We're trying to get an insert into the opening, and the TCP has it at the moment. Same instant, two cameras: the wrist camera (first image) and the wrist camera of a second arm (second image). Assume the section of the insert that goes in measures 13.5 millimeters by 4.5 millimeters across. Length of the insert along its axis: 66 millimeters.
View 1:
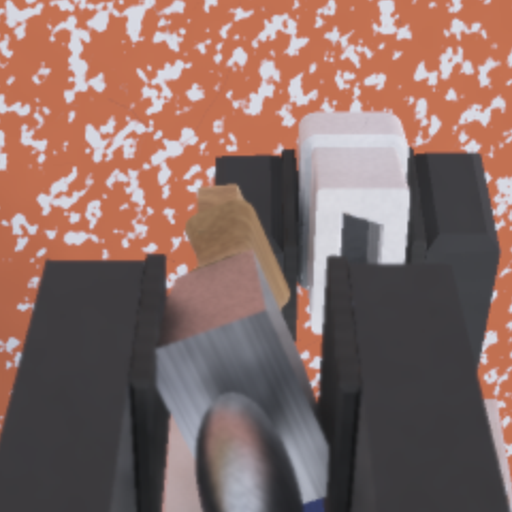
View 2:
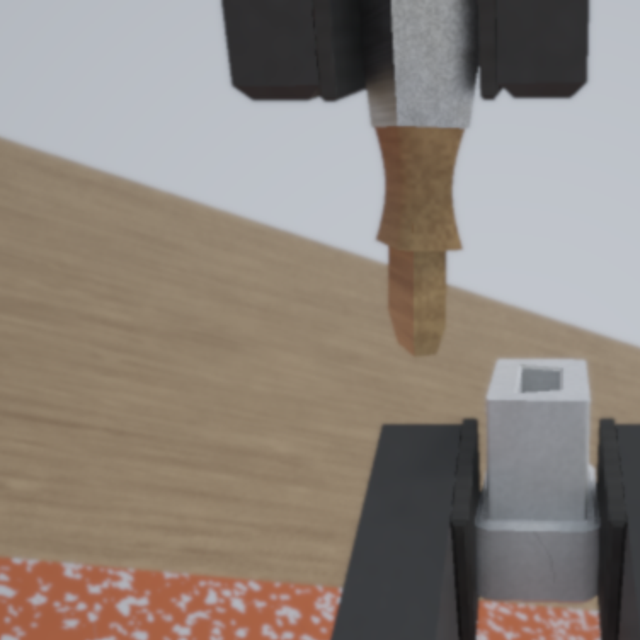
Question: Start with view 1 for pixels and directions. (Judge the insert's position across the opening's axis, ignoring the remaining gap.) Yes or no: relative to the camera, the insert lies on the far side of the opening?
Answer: No

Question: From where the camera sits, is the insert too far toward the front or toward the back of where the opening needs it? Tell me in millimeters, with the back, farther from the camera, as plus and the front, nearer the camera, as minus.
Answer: -9 mm

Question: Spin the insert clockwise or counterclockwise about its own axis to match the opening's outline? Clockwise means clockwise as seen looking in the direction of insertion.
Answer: clockwise

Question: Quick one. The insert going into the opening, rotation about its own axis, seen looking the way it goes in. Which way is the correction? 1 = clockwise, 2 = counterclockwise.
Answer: 1

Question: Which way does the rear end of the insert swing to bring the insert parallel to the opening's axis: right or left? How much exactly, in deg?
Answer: 2° left

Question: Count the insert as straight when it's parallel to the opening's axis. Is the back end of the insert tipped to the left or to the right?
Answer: right

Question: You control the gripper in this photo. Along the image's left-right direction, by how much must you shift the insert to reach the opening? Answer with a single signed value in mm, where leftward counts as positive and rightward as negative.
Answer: -15 mm

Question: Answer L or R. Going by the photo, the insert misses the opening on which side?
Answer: L

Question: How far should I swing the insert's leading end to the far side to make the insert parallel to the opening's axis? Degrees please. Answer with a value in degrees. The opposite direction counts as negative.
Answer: 0
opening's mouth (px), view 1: (359, 263)
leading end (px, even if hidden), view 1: (235, 215)
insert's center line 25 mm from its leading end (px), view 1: (240, 312)
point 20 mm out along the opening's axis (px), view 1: (373, 344)
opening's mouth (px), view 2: (539, 378)
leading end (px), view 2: (417, 349)
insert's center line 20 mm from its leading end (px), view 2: (417, 186)
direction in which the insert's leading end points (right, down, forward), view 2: [-0.03, 0.95, 0.31]
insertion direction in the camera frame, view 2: [0.01, 0.95, 0.32]
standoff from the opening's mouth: 2 mm
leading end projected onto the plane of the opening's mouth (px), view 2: (417, 363)
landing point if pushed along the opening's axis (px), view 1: (235, 208)

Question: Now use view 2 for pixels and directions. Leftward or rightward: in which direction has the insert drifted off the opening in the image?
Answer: Leftward
